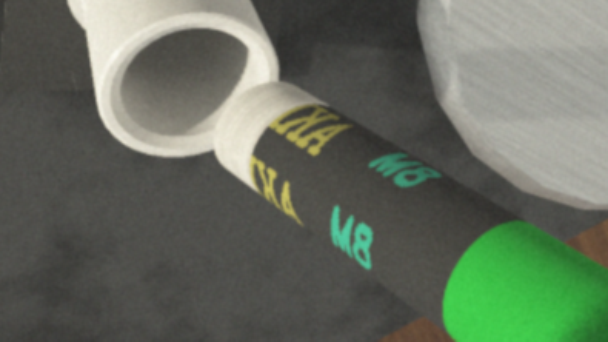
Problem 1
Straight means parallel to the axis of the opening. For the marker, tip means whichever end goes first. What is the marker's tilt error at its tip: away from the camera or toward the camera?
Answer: The tip is off by 3° away from the camera.
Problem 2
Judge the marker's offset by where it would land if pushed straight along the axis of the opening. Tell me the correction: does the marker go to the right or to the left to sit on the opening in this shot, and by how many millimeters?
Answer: To the left, 6.7 millimeters
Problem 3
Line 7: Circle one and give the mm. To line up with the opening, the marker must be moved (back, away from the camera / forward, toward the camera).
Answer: Forward, toward the camera, 9.3 mm
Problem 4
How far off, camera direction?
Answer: 9.3 mm too far from the camera.
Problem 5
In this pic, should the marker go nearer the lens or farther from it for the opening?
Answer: Nearer
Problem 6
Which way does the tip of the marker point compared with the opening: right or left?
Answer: Left
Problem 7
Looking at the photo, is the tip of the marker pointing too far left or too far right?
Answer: It's pointing too far left.
